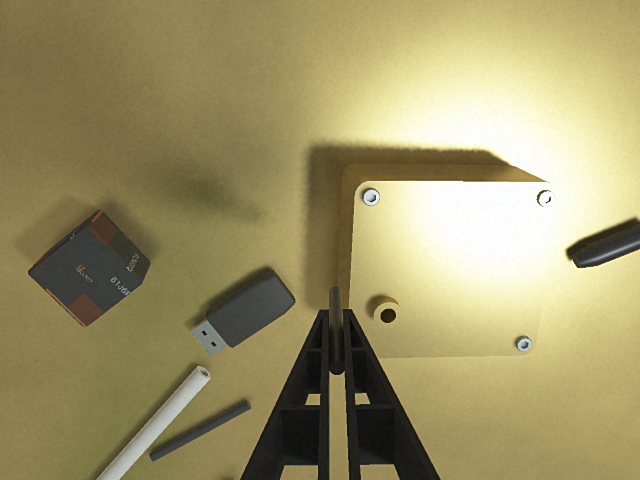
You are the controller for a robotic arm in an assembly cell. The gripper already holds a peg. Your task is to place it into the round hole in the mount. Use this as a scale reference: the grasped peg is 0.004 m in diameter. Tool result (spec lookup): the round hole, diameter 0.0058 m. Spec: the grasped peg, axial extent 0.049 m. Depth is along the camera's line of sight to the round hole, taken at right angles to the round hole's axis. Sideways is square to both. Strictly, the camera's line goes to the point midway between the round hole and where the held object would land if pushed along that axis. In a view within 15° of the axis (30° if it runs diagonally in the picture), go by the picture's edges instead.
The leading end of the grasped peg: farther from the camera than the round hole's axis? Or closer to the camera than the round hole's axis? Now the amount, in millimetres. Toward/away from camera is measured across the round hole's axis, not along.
Closer, 22.1 mm

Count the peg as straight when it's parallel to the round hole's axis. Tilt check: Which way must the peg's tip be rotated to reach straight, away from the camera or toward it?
The tip must be rotated 3° toward the camera.

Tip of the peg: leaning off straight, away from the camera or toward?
Away
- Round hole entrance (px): (388, 315)
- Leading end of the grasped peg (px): (335, 292)
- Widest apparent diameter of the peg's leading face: 12 px
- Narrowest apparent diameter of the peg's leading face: 11 px
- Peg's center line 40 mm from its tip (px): (336, 350)
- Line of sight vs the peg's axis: 23 degrees
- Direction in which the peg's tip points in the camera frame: [0.02, -0.31, 0.95]
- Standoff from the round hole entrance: 12.7 mm
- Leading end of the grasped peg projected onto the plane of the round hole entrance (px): (330, 277)
